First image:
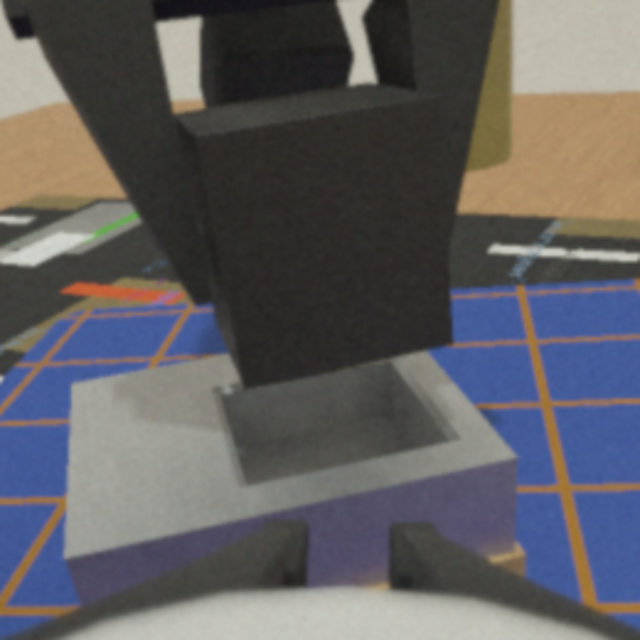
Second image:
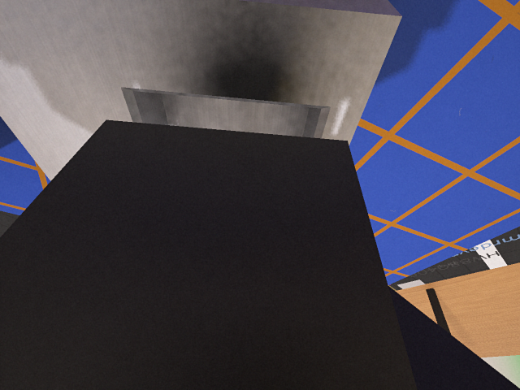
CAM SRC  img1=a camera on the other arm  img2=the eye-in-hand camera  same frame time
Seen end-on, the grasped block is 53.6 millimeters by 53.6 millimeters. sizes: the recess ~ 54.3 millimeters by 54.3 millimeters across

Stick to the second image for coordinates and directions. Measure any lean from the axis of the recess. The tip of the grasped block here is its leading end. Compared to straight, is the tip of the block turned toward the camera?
No
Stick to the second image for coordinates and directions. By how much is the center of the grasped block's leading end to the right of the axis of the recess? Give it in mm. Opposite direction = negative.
2.5
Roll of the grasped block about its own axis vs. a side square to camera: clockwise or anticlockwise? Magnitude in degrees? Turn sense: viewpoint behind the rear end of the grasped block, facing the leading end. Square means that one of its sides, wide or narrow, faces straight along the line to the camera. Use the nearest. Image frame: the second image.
9° anticlockwise
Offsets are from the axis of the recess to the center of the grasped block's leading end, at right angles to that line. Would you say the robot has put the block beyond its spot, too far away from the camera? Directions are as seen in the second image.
No
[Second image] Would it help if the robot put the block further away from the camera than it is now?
Yes
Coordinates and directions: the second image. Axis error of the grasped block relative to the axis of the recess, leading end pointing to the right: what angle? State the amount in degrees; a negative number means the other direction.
1
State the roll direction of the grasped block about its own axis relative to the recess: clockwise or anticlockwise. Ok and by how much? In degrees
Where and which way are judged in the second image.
1° anticlockwise
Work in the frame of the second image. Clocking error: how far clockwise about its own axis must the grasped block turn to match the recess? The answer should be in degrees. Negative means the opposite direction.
1
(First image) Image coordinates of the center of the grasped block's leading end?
[325, 333]
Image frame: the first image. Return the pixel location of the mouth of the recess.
[326, 411]
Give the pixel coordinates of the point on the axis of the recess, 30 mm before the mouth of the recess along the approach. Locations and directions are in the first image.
[314, 310]
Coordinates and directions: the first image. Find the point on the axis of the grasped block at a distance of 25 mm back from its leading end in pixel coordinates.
[312, 241]
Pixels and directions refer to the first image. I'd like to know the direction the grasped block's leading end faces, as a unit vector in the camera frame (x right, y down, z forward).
[0.12, 0.86, 0.50]
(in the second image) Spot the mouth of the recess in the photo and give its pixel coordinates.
[228, 171]
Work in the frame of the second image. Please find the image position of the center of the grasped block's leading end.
[229, 209]
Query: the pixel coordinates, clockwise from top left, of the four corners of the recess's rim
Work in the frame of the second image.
[130, 94], [321, 112], [291, 221], [167, 210]
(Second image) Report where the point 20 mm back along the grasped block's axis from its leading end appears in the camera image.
[217, 271]
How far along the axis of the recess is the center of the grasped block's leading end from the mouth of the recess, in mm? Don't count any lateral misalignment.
20.7 mm
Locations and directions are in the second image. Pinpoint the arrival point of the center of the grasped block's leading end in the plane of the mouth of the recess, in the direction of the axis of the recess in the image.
[237, 161]
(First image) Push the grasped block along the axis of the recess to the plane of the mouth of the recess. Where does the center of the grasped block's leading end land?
[332, 400]
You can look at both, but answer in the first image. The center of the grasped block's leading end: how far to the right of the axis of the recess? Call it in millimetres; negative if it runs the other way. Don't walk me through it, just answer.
2.2
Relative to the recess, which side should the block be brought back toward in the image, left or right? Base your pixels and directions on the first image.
Left
